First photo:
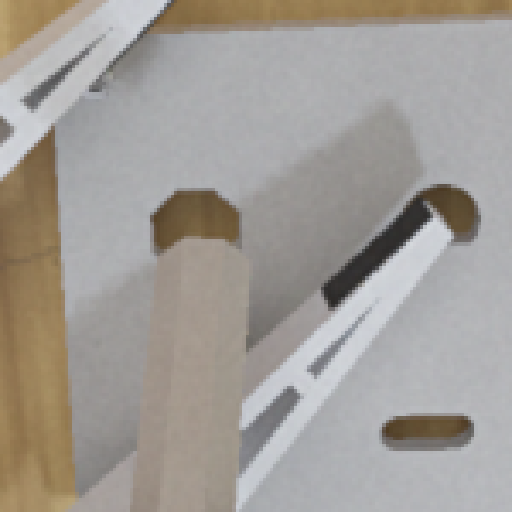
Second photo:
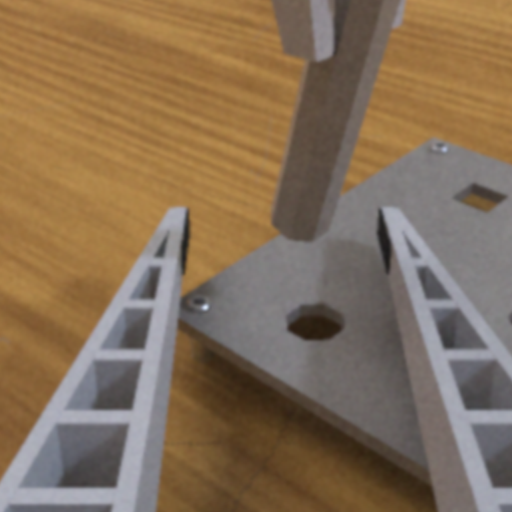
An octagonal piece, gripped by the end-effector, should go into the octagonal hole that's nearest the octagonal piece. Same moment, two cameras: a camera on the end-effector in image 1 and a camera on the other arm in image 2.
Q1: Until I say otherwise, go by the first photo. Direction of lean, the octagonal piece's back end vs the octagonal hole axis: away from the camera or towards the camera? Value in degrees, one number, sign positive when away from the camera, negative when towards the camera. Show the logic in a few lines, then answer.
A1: If it were straight, the octagonal piece would be seen about 24° from end-on
It's seen about 42° from end-on
Its back end leans 42 - 24 = 18° away from the camera, so its tip points towards the camera
Answer: +18

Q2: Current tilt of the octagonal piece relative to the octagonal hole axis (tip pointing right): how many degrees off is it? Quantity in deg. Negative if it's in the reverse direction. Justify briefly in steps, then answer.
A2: Tip at [203, 270]
30 mm back along its center line: [188, 449]
If it were straight, that would be at [215, 383]
The difference has a component of 33.1 px left
At about 8.99 px/mm, that's 33.1 / 8.99 = 3.7 mm
Its back end leans asin(3.7 / 30) = 7° that way, so its tip points right
Answer: +7

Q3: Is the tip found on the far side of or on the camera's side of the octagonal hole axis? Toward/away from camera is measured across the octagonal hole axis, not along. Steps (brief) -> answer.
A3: The first photo: tip at [203, 270], octagonal hole at [195, 232]
The second photo: tip at [299, 221], octagonal hole at [314, 320]
Let g be the gap along the axis, d the offset away from the first photo's camera, and s the offset to the right in the first photo
s ≈ 0.6 mm
In the first photo it looks 4.7 mm out along the axis: 0.39 g + 0.92 d = 4.7
In the second photo it looks 19.6 mm out along the axis: 0.78 g - 0.36 d + 0.52 s = 19.6
Solving: g = 22.7 mm, d = -4.5 mm
Answer: Camera's side
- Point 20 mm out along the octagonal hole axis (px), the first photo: [201, 295]
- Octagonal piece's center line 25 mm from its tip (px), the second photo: [324, 129]
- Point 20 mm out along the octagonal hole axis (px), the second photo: [316, 241]
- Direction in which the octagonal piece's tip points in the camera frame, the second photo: [-0.14, 0.63, 0.76]
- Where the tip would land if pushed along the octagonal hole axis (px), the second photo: [298, 311]
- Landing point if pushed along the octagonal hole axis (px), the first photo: [196, 199]
